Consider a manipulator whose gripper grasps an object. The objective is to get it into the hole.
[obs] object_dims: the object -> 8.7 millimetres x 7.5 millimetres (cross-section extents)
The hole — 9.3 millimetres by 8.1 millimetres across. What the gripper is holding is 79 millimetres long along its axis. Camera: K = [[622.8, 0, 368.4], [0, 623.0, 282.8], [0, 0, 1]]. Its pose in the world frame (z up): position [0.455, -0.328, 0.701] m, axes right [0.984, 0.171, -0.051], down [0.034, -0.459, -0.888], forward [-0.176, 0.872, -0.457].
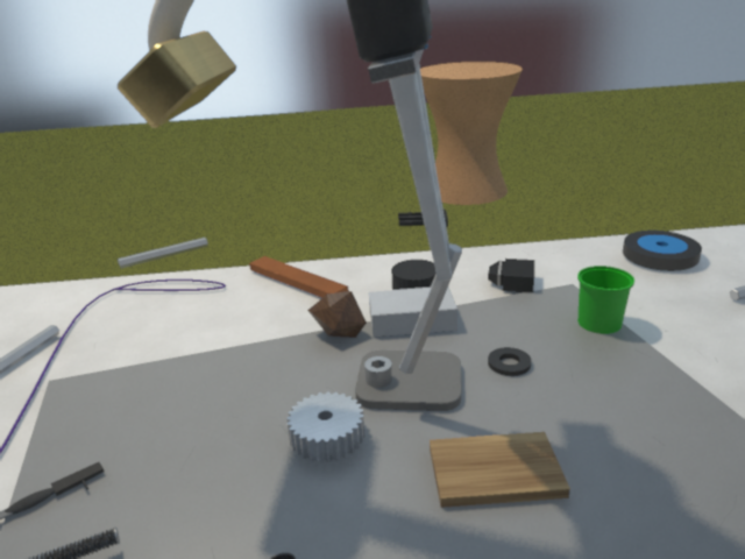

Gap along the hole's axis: 9 mm

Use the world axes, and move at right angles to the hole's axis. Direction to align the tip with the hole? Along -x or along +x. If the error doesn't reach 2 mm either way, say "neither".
-x

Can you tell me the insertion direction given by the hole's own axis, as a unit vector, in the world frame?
[0.00, 0.00, -1.00]
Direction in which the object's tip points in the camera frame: [-0.28, 0.83, 0.49]
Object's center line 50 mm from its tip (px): (435, 295)
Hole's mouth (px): (378, 363)

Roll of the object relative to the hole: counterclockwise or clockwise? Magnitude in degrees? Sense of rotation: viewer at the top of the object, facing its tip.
Unclear from this view: probably between 18 degrees clockwise and 15 degrees counterclockwise. I'd look again from closer, or from another side.

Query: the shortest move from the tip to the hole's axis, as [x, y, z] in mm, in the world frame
[-18.8, 16.7, 0.0]
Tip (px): (405, 369)

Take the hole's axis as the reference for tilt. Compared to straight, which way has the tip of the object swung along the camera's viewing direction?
Away from the camera

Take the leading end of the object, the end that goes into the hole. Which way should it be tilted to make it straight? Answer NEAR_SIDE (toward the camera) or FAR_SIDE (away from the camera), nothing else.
NEAR_SIDE

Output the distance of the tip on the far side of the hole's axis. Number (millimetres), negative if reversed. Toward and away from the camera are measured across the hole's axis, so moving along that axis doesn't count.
-20

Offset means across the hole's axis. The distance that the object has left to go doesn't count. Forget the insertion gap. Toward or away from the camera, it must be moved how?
Away from the camera
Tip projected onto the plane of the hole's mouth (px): (406, 382)
